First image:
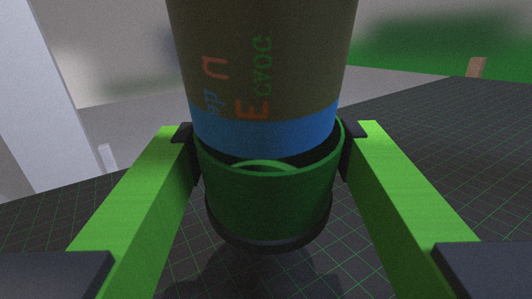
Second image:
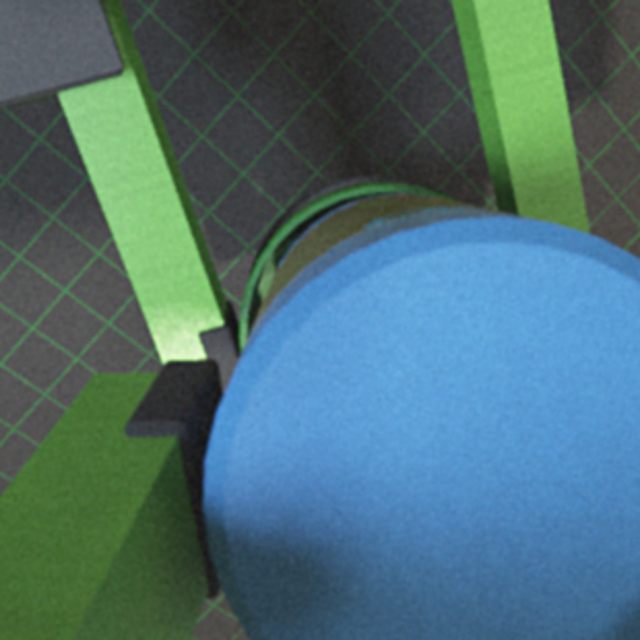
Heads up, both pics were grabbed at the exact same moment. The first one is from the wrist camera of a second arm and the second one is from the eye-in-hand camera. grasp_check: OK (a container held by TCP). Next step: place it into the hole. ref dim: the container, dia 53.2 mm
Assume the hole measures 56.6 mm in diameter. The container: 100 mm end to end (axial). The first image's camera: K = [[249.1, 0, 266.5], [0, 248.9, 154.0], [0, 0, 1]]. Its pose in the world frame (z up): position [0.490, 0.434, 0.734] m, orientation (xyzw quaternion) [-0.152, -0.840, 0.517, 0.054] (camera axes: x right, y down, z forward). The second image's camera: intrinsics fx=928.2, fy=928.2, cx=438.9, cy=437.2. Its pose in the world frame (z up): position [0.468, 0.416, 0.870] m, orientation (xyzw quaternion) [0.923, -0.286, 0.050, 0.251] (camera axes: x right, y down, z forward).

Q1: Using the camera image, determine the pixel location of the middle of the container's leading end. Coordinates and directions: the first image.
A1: (263, 119)

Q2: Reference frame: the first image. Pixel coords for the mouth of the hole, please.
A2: (268, 123)

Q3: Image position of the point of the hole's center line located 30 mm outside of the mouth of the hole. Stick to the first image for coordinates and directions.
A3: (269, 45)

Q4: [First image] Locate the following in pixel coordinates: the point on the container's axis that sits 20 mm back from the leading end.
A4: (263, 68)

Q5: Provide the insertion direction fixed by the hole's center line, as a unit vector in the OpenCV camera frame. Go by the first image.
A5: [0.00, 0.78, 0.63]

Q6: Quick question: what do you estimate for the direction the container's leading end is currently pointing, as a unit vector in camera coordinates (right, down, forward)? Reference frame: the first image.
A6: [0.00, 0.78, 0.63]

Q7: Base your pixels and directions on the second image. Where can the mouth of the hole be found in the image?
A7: (390, 338)

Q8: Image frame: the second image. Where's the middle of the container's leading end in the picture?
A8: (400, 332)

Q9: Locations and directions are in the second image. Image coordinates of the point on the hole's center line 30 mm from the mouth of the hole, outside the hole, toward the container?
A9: (403, 368)

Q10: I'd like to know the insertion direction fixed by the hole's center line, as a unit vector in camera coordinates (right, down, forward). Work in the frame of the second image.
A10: [-0.12, -0.27, 0.95]

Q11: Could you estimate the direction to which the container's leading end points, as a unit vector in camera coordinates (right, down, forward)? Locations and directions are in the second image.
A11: [-0.13, -0.27, 0.95]

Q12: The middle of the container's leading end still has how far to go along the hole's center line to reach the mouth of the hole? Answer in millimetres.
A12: 2.9 mm

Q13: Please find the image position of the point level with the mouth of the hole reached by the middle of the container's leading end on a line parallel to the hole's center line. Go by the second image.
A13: (399, 330)

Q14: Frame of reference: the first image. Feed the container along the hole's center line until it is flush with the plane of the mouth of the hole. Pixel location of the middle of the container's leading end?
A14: (263, 125)

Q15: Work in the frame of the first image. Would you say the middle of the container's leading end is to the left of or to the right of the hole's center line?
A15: left

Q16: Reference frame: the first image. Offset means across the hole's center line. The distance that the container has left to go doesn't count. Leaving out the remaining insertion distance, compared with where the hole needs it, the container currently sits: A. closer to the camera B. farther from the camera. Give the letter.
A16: A

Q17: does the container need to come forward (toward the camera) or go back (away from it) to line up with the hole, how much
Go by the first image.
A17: back, 1.0 mm
